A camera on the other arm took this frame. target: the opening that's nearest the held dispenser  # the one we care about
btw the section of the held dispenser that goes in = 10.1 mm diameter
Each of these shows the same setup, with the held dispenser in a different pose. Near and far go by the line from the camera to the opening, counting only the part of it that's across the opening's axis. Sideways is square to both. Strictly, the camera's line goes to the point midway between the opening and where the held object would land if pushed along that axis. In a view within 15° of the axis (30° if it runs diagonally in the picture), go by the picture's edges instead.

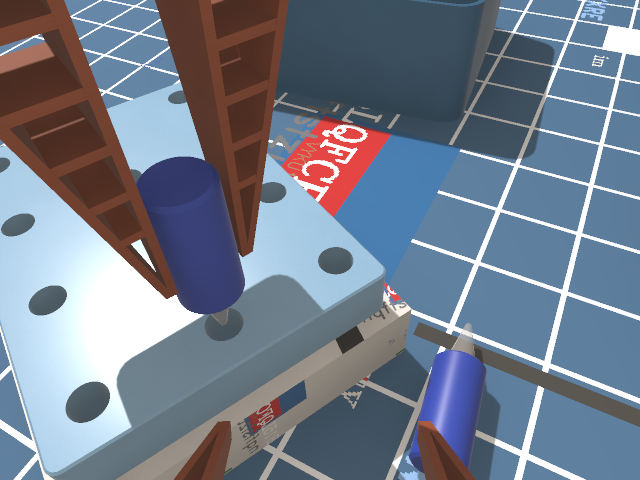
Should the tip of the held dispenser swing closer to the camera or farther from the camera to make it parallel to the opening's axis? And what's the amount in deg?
0.0°
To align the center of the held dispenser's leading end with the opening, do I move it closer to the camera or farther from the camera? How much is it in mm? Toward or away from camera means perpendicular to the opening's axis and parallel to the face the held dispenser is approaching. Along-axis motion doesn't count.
0.0 mm
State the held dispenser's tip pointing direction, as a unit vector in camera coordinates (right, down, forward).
[0.04, 0.67, 0.74]

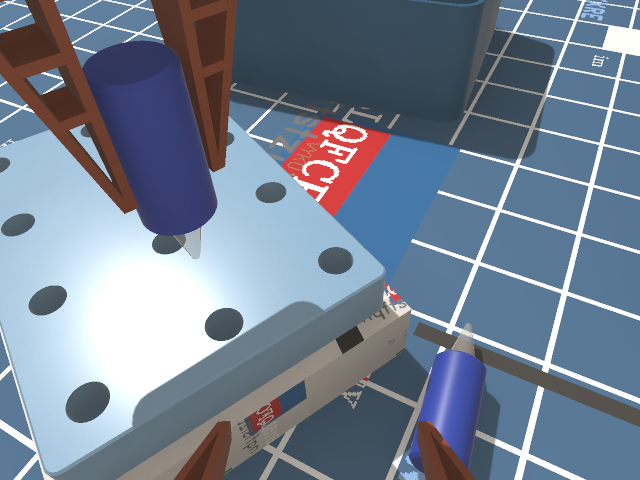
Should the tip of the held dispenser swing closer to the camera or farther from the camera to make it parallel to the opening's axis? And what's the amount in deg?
0.0°
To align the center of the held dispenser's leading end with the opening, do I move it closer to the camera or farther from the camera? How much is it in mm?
5.8 mm closer
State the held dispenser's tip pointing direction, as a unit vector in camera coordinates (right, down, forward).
[0.04, 0.67, 0.74]

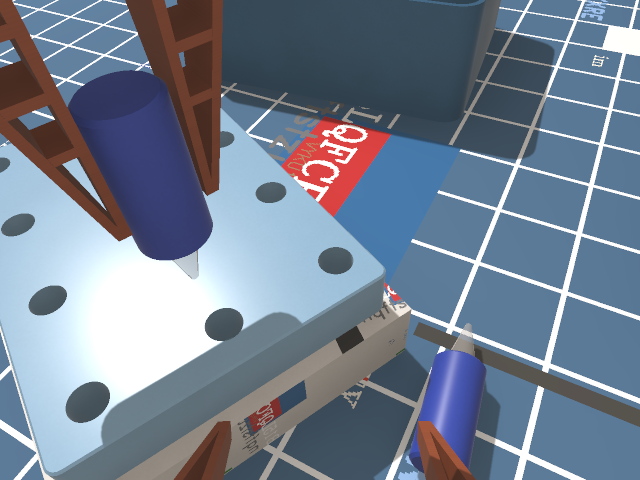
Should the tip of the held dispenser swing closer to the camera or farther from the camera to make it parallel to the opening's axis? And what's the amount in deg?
0.0°
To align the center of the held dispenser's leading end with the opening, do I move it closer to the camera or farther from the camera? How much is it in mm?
2.6 mm closer
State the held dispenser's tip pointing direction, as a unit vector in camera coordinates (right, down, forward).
[0.07, 0.66, 0.75]

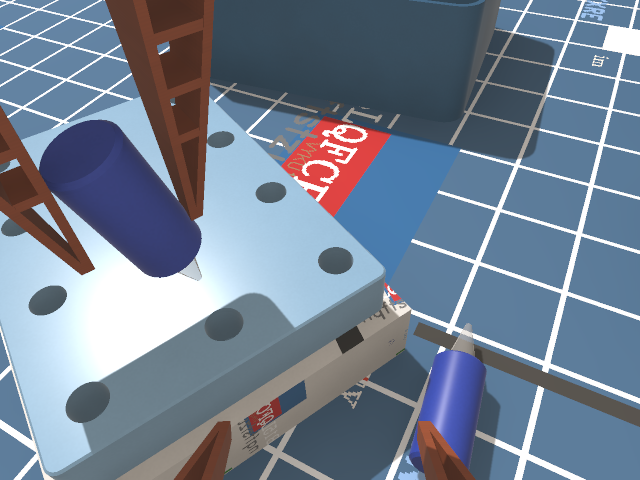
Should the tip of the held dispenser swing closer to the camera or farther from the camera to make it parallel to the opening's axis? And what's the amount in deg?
4.8° closer
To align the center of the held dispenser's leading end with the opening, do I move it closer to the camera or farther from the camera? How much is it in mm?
9.0 mm closer
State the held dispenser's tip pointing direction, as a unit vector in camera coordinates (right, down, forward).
[0.23, 0.51, 0.83]

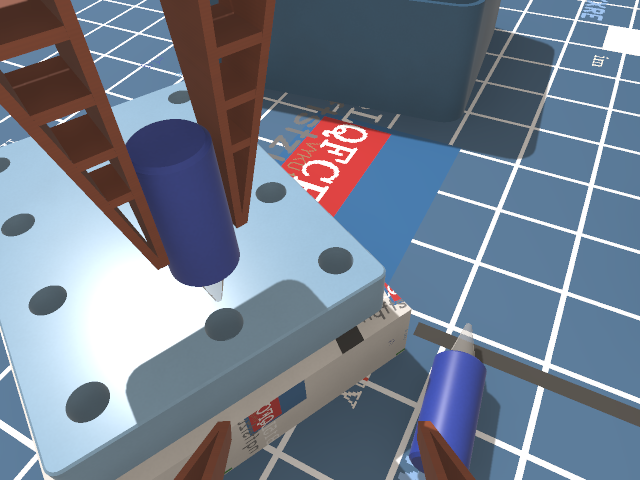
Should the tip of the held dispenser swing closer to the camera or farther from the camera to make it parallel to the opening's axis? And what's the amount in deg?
0.1° farther
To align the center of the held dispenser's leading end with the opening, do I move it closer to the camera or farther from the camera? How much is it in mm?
2.7 mm closer
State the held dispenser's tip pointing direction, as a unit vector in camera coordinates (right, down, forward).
[0.04, 0.67, 0.74]

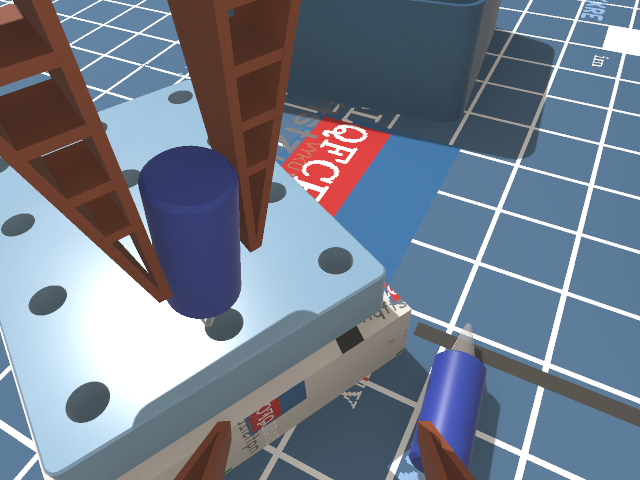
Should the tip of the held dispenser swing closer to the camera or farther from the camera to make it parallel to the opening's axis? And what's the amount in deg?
5.8° closer
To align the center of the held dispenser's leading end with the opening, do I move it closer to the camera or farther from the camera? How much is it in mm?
5.2 mm farther
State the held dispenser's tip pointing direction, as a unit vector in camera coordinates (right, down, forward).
[-0.10, 0.63, 0.77]

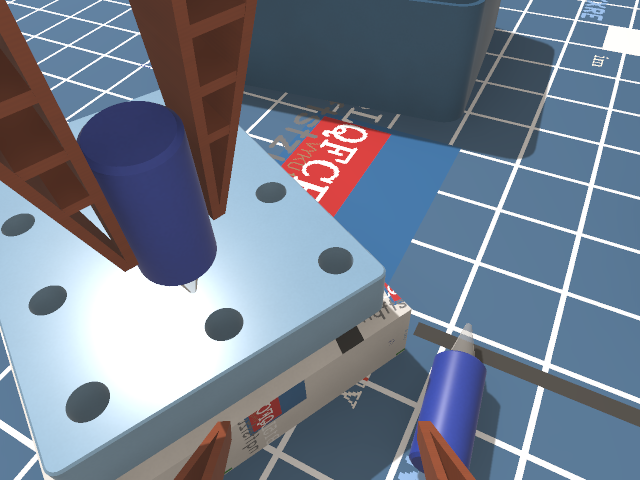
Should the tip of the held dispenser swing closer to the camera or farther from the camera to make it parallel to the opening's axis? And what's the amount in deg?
7.7° closer
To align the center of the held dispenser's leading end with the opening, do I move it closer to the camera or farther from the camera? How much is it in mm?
0.6 mm farther
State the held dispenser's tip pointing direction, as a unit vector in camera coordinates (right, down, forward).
[-0.01, 0.57, 0.82]

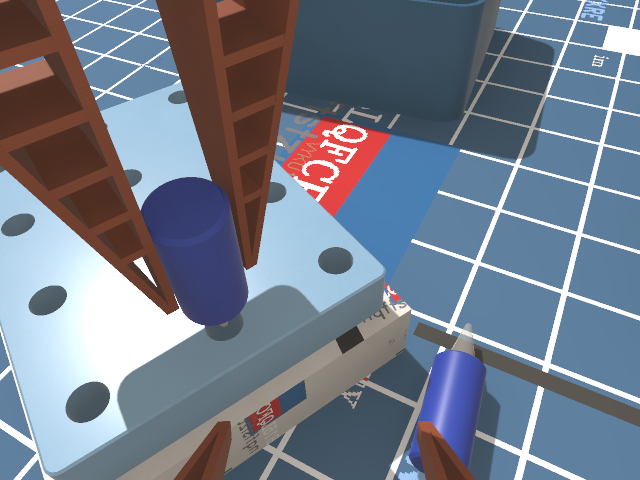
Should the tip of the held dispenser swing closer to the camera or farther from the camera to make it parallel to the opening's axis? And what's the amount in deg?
7.9° closer
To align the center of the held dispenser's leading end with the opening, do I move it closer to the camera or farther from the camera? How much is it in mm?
0.0 mm
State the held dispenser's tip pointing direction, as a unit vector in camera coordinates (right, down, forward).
[-0.01, 0.57, 0.82]
